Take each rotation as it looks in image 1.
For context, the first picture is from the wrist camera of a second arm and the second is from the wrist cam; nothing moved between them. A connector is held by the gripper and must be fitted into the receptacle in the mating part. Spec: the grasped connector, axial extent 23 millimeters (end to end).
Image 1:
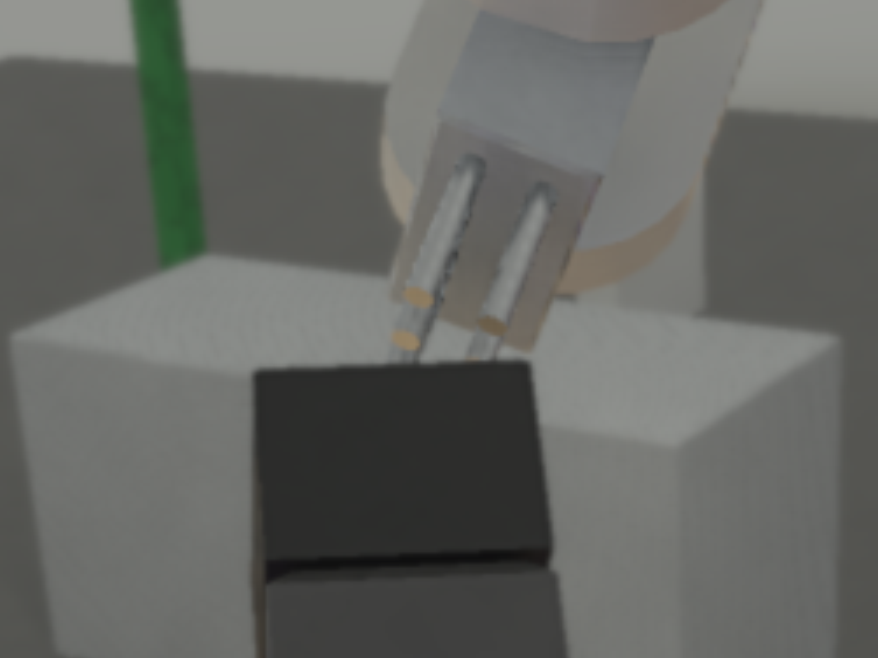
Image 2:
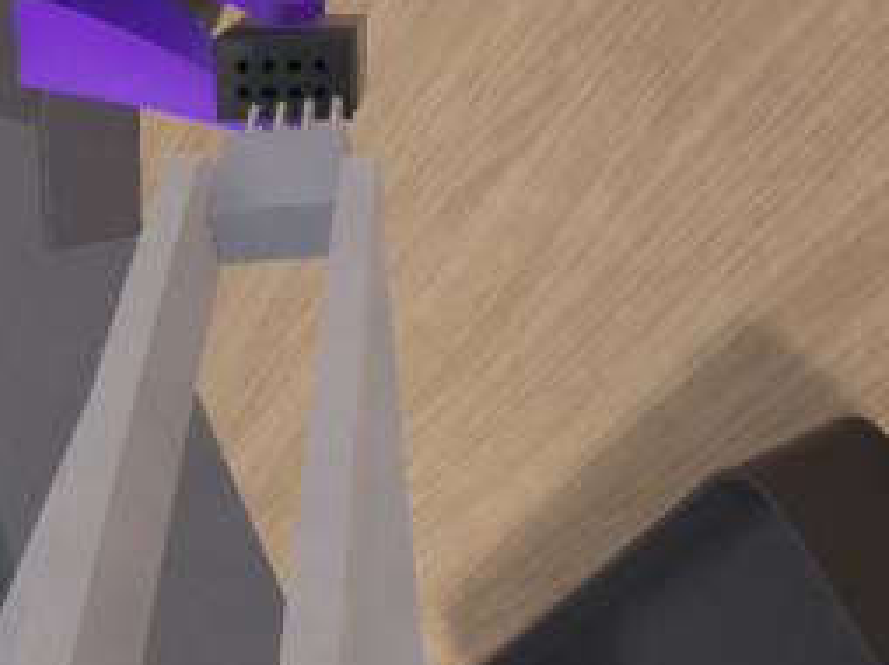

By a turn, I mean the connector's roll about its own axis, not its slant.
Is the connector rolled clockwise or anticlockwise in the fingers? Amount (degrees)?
clockwise, 6 degrees
